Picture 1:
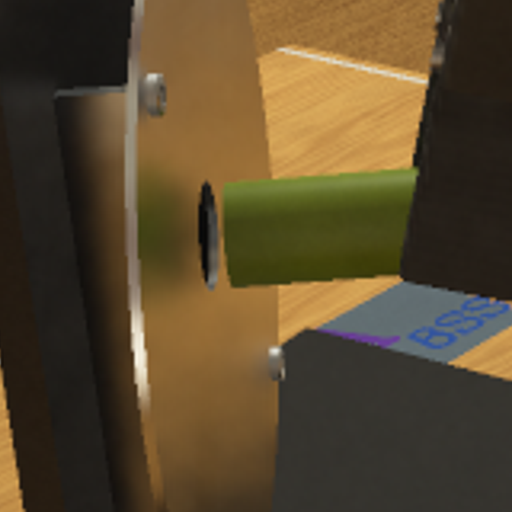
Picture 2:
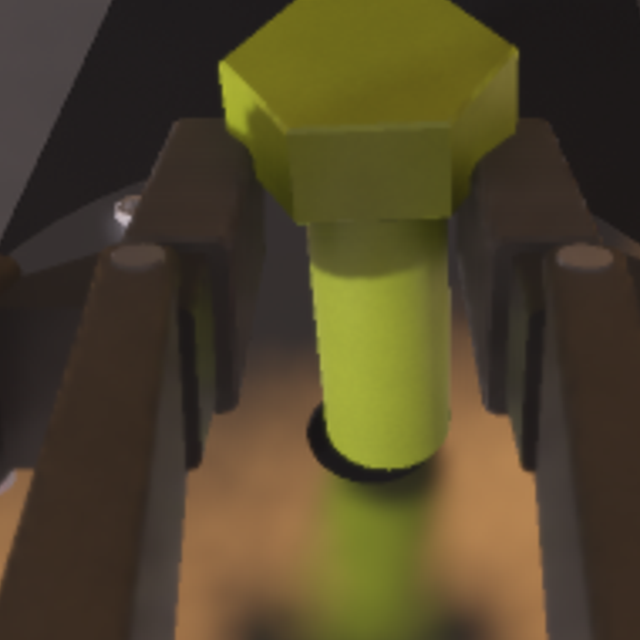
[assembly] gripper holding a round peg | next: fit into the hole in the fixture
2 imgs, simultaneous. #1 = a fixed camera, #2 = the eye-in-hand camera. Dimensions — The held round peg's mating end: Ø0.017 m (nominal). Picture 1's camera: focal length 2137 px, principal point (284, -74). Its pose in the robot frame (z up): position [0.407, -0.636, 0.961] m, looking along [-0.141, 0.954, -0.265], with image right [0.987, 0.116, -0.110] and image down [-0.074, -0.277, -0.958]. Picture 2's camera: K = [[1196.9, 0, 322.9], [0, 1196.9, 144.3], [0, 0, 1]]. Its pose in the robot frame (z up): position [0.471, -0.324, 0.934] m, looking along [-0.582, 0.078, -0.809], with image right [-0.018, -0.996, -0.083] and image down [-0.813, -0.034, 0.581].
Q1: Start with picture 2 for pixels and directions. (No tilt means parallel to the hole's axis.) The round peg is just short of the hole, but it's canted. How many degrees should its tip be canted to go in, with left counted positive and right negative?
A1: +3°
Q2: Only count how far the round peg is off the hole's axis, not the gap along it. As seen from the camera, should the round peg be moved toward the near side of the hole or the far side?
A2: far
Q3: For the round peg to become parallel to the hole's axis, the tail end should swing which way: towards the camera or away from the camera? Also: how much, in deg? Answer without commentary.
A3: 0°
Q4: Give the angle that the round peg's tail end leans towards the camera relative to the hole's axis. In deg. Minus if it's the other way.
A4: 0
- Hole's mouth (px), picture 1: (209, 236)
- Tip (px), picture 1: (229, 235)
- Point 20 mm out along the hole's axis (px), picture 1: (330, 229)
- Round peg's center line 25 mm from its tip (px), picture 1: (383, 223)
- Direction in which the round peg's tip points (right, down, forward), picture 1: [-0.99, 0.09, 0.09]
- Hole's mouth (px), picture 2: (370, 431)
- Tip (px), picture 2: (388, 419)
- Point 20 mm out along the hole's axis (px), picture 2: (371, 327)
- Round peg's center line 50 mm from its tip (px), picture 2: (370, 117)
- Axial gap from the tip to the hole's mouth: 3.9 mm
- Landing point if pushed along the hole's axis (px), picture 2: (387, 438)
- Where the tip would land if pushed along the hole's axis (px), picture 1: (206, 236)
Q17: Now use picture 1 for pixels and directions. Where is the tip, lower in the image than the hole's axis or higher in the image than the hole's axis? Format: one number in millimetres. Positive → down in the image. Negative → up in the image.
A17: 0.0
